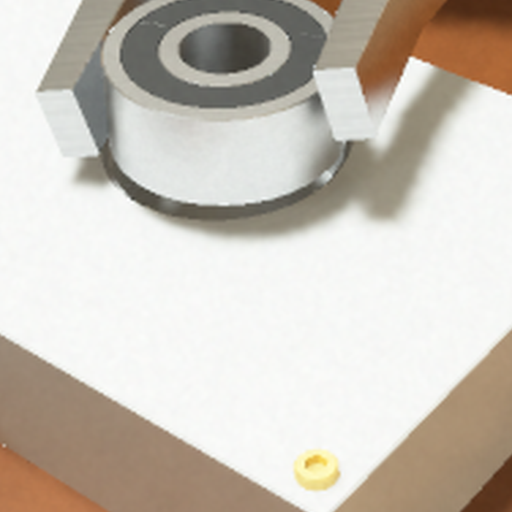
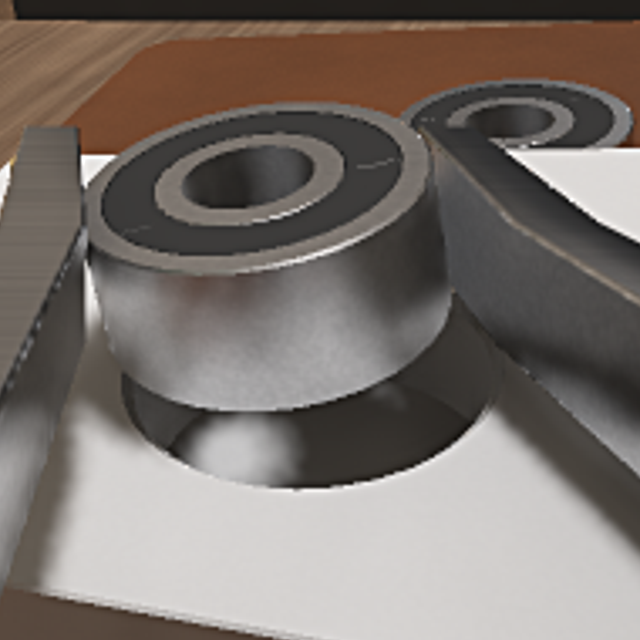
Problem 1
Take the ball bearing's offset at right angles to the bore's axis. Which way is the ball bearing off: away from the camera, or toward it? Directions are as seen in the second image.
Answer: away

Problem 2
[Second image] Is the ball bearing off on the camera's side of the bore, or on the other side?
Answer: the other side

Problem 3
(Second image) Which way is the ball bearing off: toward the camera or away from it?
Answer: Away from the camera, 4.0 mm.

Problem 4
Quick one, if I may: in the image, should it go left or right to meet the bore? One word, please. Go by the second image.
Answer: right

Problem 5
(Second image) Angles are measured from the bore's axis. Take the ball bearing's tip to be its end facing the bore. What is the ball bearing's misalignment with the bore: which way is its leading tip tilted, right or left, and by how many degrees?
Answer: Right, 2 degrees
